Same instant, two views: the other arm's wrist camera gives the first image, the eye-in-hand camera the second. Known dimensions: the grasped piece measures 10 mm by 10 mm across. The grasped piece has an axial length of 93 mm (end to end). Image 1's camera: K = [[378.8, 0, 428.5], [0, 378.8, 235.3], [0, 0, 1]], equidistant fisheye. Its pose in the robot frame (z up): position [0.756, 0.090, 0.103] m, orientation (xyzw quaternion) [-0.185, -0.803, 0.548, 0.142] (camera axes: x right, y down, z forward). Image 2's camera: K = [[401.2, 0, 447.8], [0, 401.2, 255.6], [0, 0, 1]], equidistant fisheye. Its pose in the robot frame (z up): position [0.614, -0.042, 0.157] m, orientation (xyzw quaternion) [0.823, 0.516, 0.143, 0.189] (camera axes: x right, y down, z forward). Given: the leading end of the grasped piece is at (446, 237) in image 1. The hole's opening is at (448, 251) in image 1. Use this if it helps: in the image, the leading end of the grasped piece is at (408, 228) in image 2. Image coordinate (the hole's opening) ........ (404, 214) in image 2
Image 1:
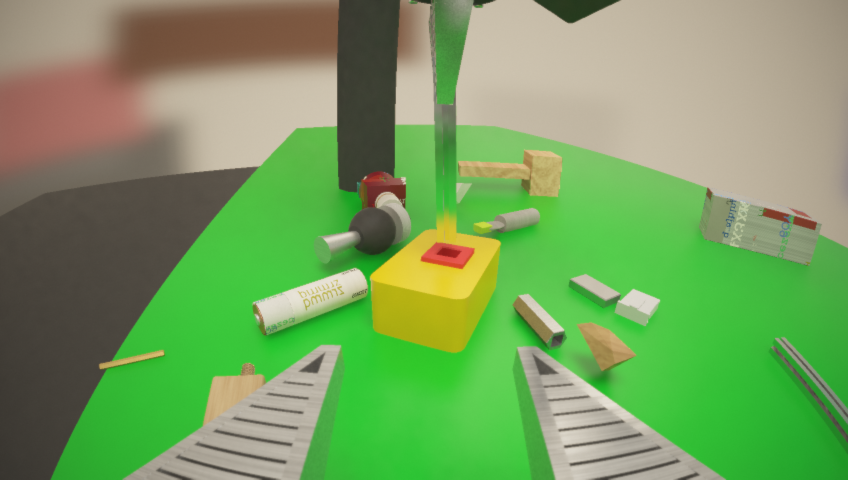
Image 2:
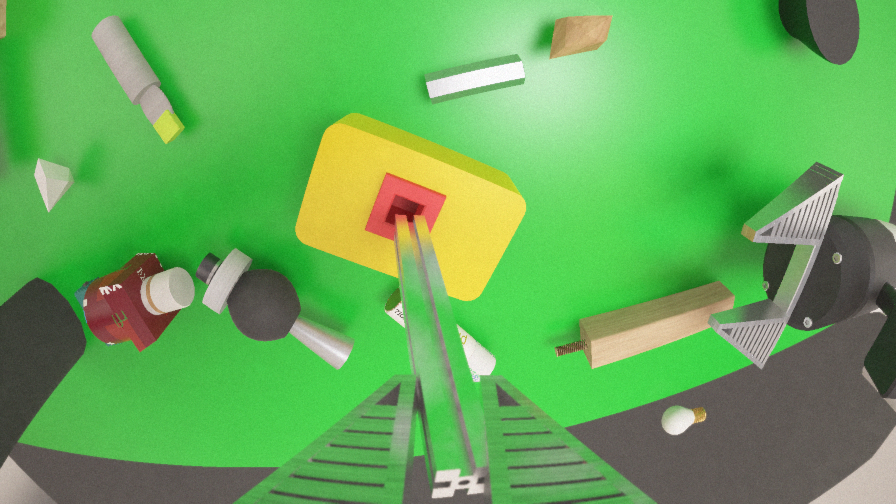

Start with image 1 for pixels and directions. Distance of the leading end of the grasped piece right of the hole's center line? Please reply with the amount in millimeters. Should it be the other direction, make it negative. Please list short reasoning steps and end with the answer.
Tip at (446, 237), hole at (448, 251)
Gap along the axis ≈ 9.1 mm
Pushed straight in, it lands at (446, 253)
Its miss has a component of 2.4 px left
Scale that way ≈ 1.83 px/mm
Offset = 2.4 / 1.83 = 1.3 mm
Answer: -1.3
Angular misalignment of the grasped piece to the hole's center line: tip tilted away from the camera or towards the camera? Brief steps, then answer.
If it were straight, the grasped piece would be seen about 69° from end-on
It's seen about 61° from end-on
Its back end leans 69 - 61 = 8° towards the camera, so its tip points away from the camera
Answer: Away
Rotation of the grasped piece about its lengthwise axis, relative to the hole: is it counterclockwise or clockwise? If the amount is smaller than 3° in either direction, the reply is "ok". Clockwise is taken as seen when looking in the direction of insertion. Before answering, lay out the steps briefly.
Across its tip, its midline runs from (437, 237) to (456, 237)
Matched to the hole, that would run from (438, 236) to (455, 239)
So it's rolled about 17° counterclockwise
Answer: Counterclockwise
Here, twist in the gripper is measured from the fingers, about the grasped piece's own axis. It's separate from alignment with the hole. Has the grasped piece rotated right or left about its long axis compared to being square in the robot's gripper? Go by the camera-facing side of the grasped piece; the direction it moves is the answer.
Left
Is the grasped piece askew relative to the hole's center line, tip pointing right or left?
Right
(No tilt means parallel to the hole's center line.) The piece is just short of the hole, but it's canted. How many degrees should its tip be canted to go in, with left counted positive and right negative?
+3°
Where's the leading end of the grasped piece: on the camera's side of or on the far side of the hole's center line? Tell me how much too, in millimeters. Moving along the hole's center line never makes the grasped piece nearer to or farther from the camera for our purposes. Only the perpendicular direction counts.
2.2 mm to the camera's side
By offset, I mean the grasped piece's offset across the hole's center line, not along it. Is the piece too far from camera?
No
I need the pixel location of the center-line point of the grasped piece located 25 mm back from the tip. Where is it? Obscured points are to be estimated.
(446, 194)
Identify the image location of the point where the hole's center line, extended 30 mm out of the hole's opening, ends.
(451, 199)
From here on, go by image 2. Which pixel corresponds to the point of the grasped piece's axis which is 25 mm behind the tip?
(416, 266)
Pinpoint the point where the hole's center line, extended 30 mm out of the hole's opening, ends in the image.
(398, 251)
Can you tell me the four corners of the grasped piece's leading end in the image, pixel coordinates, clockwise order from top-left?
(395, 214), (424, 215), (421, 241), (393, 240)
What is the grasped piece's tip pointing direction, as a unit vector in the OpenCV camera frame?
[-0.17, -0.50, 0.85]
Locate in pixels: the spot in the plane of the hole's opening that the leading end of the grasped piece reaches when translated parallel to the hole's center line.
(410, 218)
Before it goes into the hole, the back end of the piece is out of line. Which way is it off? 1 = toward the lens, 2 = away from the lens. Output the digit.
2
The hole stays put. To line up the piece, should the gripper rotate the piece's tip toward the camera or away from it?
Rotate the tip 2° away from the camera.
